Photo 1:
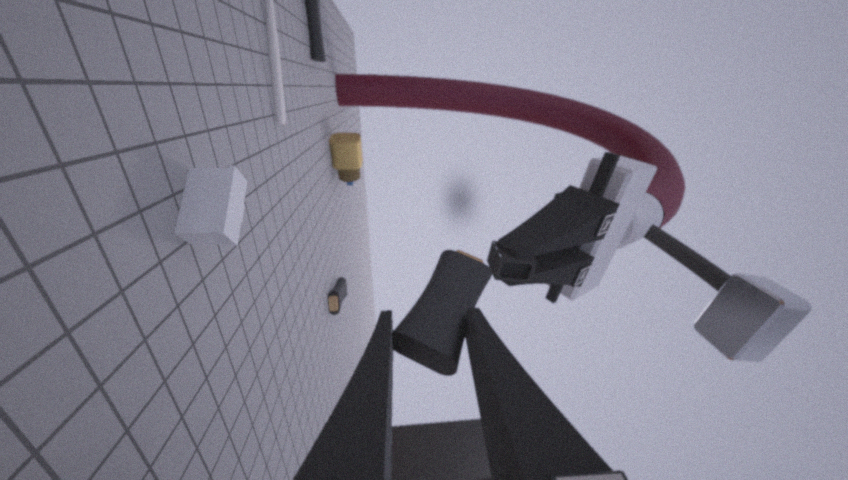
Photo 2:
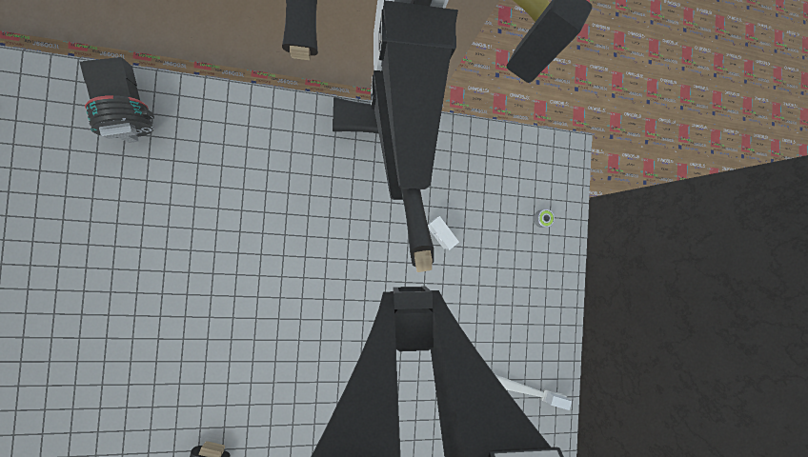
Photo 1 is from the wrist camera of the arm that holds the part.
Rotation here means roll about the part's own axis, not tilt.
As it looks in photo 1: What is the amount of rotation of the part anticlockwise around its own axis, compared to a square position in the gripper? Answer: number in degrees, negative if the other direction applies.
-13

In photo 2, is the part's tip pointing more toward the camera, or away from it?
toward

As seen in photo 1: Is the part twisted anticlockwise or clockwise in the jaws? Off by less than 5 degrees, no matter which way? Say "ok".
clockwise

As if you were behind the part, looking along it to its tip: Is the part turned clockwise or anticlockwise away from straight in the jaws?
clockwise
